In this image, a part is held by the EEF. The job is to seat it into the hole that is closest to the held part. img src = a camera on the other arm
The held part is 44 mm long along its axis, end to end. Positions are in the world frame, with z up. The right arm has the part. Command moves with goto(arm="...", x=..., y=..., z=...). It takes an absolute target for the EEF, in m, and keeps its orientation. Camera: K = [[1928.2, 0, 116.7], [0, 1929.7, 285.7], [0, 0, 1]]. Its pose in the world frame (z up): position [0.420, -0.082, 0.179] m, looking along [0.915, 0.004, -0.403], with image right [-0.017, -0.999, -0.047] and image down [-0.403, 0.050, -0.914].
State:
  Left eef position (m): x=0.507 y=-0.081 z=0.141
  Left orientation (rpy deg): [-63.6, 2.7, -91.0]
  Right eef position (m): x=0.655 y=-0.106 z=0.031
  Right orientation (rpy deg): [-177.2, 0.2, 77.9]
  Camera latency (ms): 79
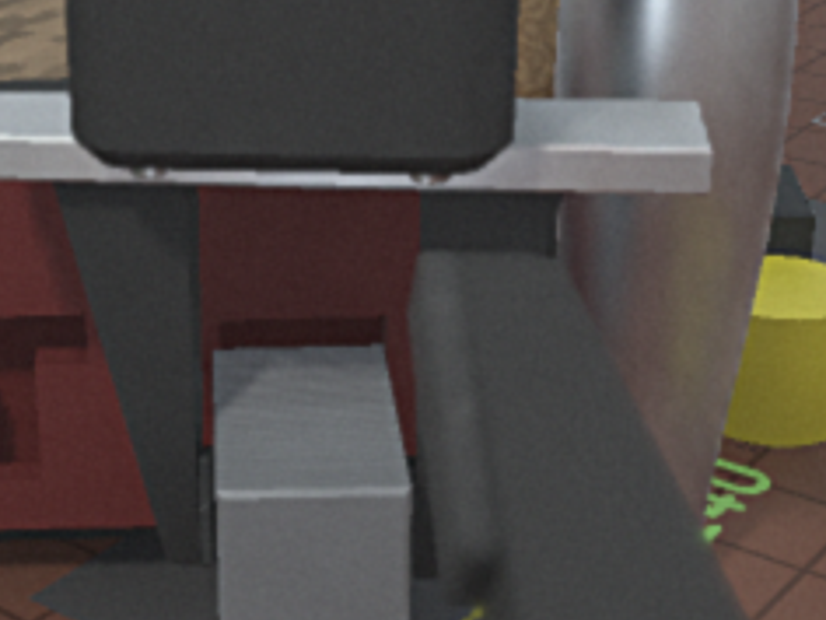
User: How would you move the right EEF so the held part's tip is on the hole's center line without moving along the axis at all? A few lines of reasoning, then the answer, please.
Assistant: Now at x=0.655 y=-0.106 z=0.031
Move by x=0.000 y=-0.001 z=0.000
x: 0.655 + 0.000 = 0.655
y: -0.106 - 0.001 = -0.107
z: 0.031 + 0.000 = 0.031
Answer: goto(arm="right", x=0.655, y=-0.107, z=0.031)
